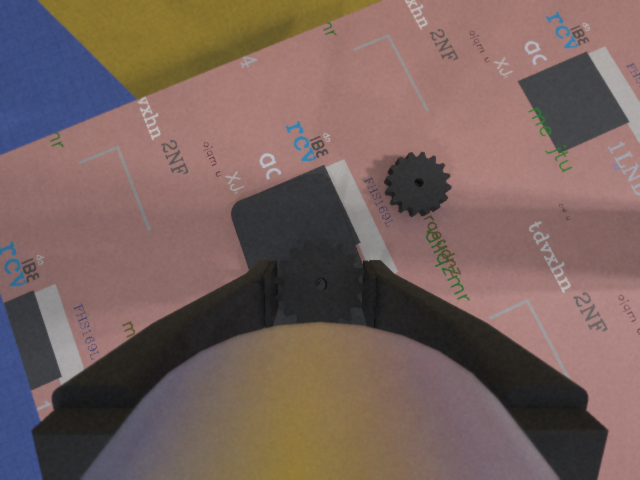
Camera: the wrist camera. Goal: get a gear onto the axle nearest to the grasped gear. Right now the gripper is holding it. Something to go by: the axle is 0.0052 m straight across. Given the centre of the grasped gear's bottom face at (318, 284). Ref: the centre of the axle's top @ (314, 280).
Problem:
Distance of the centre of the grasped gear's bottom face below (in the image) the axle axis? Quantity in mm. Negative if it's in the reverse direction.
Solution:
+1.8
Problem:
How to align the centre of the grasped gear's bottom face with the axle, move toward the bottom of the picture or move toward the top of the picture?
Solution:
up
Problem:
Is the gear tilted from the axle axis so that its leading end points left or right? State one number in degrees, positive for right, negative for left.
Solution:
-5
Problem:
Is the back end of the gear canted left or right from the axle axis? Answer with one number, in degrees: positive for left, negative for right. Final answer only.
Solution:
-5
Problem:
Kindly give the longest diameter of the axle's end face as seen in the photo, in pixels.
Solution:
11
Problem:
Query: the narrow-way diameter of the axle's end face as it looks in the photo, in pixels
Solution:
11
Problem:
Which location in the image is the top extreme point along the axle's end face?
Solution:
(314, 275)
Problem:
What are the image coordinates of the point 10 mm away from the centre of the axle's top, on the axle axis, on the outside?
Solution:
(314, 280)
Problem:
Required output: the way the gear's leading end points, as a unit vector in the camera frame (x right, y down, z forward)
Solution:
[-0.09, 0.15, 0.98]
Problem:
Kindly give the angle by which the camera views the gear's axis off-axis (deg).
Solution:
5
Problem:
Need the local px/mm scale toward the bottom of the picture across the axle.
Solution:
2.1
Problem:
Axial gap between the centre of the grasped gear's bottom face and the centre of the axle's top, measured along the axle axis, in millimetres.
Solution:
Hard to tell when looking along the axis: roughly 0 to 14 mm. A side view would settle it.
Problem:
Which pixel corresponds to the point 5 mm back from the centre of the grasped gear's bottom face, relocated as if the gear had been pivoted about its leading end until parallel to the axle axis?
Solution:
(318, 284)
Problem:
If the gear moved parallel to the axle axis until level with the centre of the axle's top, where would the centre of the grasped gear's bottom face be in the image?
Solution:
(319, 284)
